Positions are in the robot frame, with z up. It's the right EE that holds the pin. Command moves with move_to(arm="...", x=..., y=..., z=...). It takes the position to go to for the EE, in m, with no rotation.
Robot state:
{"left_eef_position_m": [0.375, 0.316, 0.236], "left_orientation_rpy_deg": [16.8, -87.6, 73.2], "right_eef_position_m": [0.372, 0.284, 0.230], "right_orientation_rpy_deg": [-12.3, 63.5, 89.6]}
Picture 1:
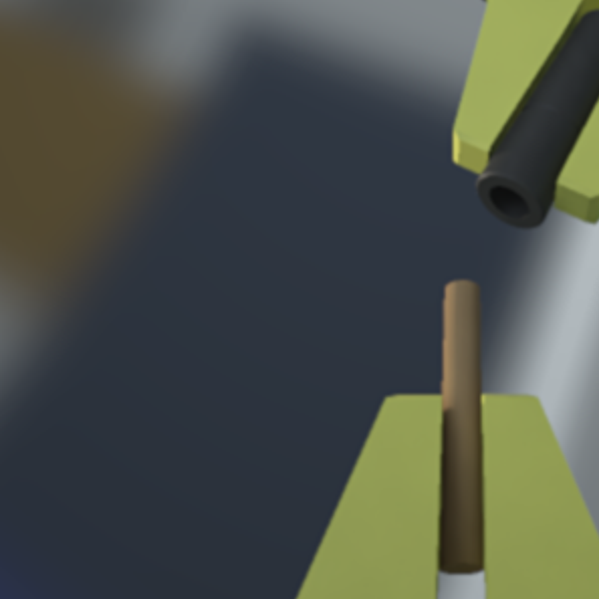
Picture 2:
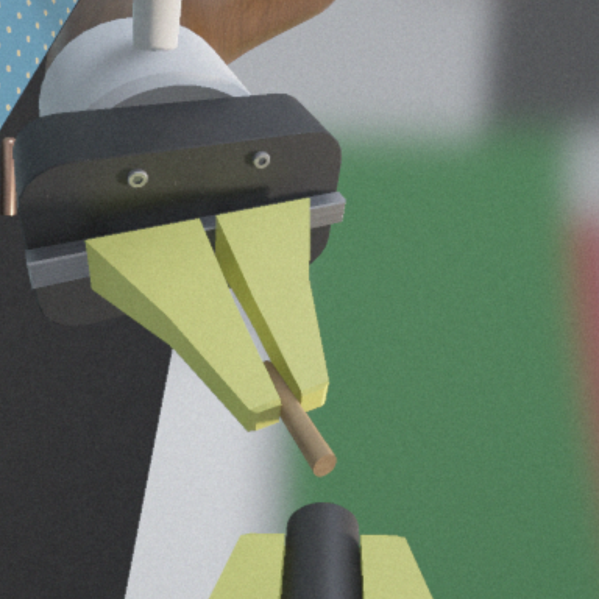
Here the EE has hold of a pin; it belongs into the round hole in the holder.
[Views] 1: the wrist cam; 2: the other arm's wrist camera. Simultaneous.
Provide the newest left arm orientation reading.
[16.8, -87.6, 73.2]
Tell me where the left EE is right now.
[0.375, 0.316, 0.236]
